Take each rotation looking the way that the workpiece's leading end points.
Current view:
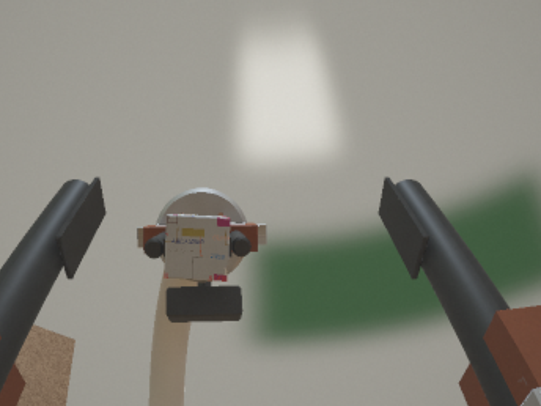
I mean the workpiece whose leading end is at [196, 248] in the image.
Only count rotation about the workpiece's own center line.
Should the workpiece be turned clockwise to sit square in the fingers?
Yes
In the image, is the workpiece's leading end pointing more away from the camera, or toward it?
Toward
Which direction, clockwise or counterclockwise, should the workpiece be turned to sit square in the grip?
Clockwise
